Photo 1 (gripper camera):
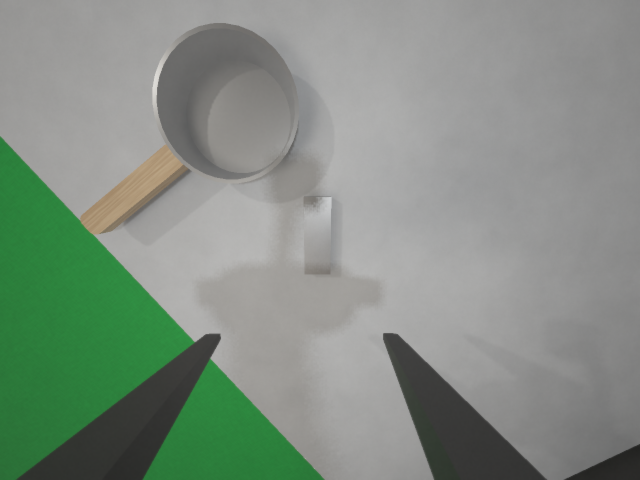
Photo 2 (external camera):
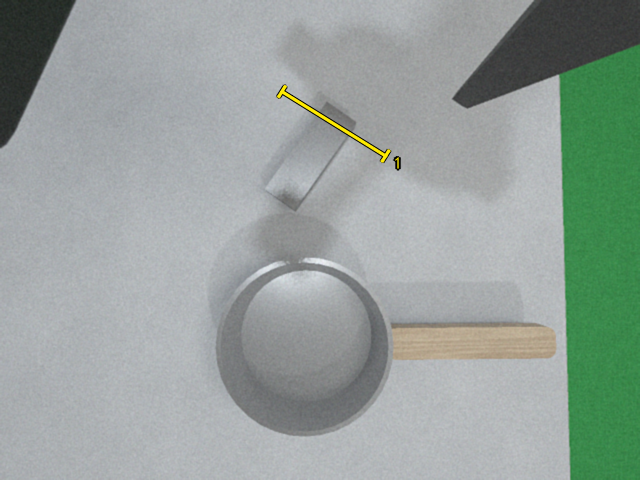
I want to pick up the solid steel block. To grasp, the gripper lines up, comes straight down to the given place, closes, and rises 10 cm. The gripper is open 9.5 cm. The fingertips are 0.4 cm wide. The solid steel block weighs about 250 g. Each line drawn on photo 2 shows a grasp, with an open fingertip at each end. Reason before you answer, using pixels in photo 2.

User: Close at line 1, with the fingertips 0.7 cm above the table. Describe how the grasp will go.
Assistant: Open fingertips: [281, 91] and [385, 155]
Way in: clear.
The fingers overlap it by 0.7 cm from their tips.
Width at the pads: 2.7 cm
Once gripped, the pads press on it head-on.
Weight: about 250 g
Center of mass: [310, 157], 3.2 cm horizontally from the middle of where it's gripped
The pads can hold that.
Answer: It's held firmly, and lifts cleanly.
